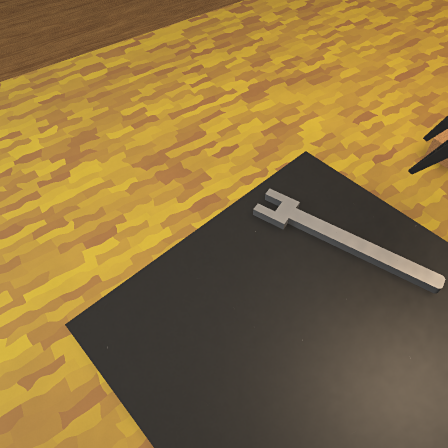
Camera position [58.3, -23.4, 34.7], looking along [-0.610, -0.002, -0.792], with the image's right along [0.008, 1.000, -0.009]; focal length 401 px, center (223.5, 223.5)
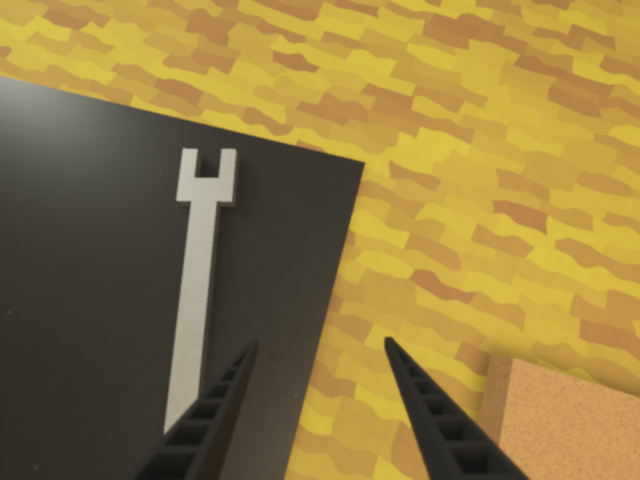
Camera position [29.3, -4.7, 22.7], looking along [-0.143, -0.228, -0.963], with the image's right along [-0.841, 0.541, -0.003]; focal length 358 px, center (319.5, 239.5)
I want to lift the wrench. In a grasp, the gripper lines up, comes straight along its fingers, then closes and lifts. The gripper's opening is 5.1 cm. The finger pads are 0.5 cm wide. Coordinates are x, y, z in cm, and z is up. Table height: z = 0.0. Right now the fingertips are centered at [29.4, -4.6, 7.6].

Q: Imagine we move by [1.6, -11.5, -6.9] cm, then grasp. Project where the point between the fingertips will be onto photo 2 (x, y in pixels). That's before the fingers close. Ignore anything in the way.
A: [207, 203]

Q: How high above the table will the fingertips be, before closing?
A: 0.7 cm

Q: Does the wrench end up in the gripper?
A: Yes.

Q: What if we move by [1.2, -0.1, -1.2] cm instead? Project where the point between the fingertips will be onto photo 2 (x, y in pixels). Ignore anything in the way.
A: [298, 357]

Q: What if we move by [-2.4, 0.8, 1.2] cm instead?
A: [386, 325]

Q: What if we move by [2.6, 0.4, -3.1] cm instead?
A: [279, 380]

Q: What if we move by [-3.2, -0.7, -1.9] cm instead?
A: [369, 291]
